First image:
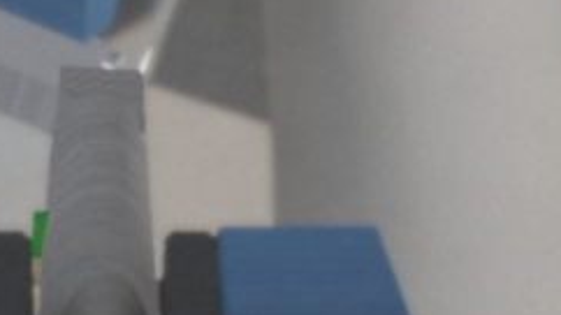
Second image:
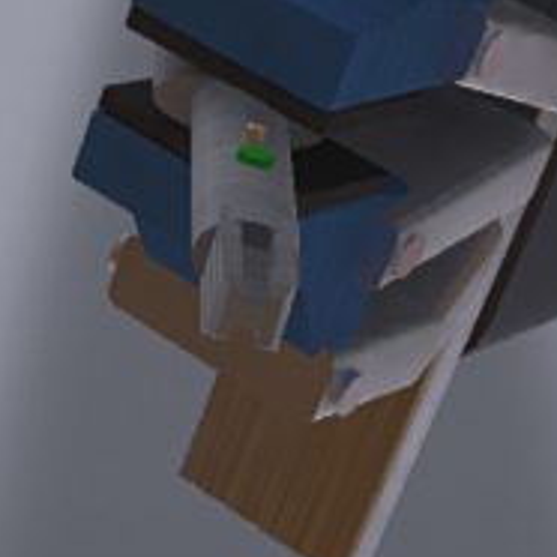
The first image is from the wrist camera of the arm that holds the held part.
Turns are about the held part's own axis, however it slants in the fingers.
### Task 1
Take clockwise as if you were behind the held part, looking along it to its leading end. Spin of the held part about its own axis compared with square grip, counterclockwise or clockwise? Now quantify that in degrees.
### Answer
4° clockwise
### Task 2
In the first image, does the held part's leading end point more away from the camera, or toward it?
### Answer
away
